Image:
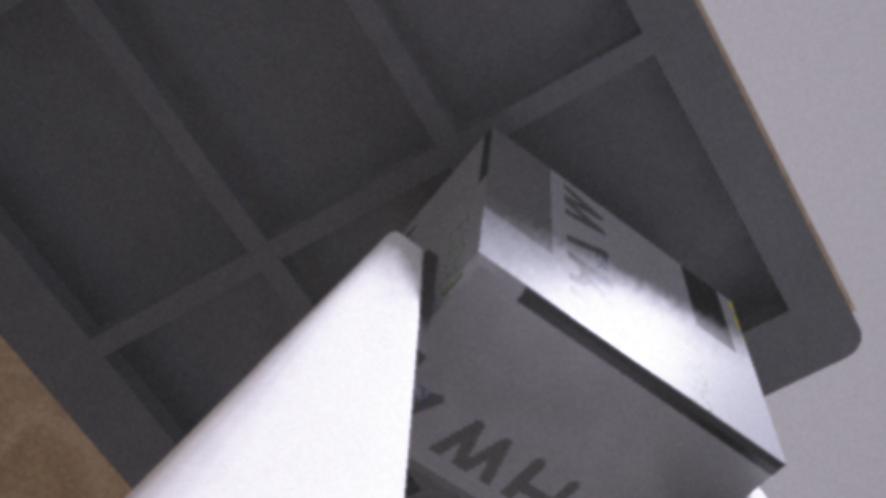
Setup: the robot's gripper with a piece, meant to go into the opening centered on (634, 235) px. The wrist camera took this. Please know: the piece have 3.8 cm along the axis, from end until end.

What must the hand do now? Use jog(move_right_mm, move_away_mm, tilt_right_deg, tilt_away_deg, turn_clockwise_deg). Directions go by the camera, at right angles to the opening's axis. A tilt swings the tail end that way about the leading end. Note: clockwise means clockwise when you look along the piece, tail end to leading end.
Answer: jog(14.1, -2.7, 3, -5, 22)
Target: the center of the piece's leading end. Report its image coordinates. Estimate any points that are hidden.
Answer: (553, 280)
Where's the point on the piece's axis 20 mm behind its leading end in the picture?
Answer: (555, 357)
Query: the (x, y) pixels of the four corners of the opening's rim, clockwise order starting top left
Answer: (470, 155), (654, 54), (789, 310), (618, 394)
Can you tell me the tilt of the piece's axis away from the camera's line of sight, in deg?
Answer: 32
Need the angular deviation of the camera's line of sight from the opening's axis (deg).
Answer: 25
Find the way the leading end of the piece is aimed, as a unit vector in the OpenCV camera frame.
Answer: [0.03, -0.42, 0.90]
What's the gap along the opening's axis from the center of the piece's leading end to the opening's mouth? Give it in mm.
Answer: 3.9 mm
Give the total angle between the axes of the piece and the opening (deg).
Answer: 6
